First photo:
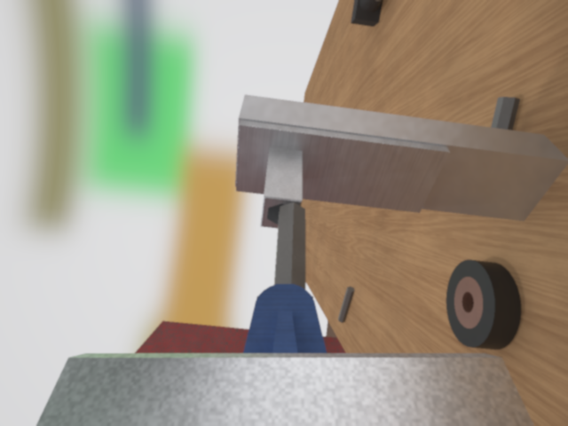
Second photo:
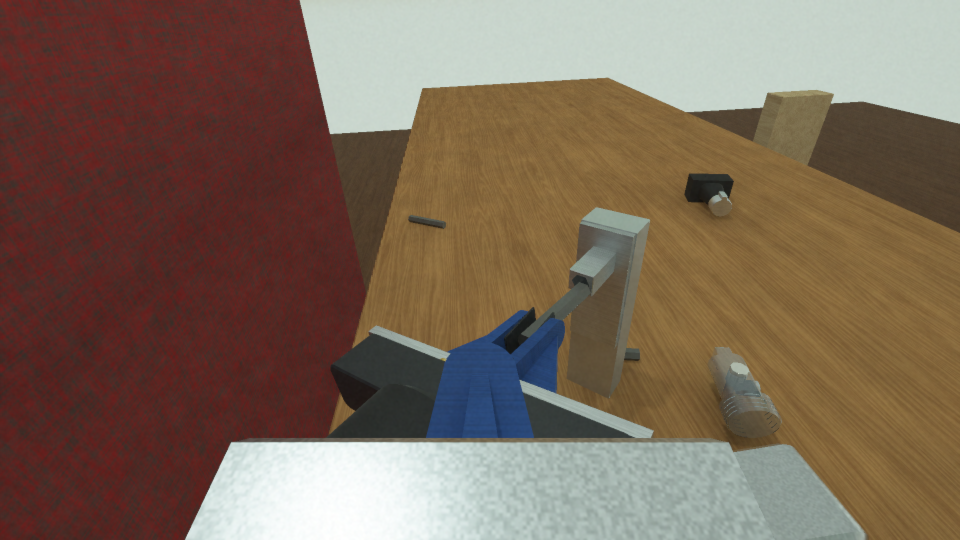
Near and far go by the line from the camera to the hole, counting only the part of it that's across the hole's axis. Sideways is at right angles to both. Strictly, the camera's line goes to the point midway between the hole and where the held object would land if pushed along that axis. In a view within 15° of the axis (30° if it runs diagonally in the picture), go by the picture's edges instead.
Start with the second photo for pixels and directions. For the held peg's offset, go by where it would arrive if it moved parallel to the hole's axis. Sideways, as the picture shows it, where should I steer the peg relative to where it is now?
Further left
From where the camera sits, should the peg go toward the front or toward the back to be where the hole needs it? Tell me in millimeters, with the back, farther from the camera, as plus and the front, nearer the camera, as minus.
-2.2 mm
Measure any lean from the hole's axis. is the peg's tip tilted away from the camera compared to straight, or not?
no
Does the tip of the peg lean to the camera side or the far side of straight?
It leans to the camera side, by 2°.
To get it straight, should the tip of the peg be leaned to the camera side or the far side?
Lean it 2° to the far side.
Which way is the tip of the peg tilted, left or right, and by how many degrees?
Right, 3 degrees
